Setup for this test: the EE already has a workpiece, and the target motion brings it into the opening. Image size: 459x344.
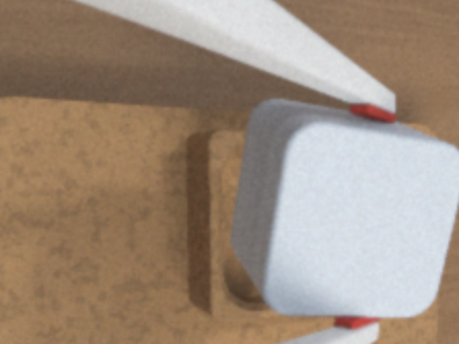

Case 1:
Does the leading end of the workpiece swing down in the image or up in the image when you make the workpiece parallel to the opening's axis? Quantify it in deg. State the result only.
13 degrees down
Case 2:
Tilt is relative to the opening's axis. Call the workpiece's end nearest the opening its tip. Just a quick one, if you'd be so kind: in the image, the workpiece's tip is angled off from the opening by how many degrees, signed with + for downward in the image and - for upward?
-13°
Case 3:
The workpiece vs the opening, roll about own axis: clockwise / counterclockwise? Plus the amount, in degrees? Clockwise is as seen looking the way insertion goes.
5 degrees clockwise
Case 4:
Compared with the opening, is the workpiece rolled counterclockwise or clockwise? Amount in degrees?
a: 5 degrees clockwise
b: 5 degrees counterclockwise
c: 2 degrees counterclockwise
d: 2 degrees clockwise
a
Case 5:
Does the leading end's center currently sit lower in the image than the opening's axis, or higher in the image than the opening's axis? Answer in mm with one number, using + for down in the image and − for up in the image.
-10.1
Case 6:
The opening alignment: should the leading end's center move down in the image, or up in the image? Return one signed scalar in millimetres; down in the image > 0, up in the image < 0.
10.1
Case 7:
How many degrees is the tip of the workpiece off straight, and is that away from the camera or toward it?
6°, away from the camera
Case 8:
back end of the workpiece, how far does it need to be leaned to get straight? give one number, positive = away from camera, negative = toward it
+6°
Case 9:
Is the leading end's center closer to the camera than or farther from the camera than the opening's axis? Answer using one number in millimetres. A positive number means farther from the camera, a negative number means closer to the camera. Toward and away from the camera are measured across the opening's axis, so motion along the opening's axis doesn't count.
-15.0
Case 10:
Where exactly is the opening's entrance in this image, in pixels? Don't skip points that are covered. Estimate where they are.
x=300, y=224
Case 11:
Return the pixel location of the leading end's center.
x=319, y=188
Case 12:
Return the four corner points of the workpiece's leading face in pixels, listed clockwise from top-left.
x=253, y=96, x=405, y=123, x=375, y=266, x=228, y=258
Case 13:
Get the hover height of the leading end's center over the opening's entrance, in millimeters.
38.9
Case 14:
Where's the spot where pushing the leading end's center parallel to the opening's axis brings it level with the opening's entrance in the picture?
x=257, y=183
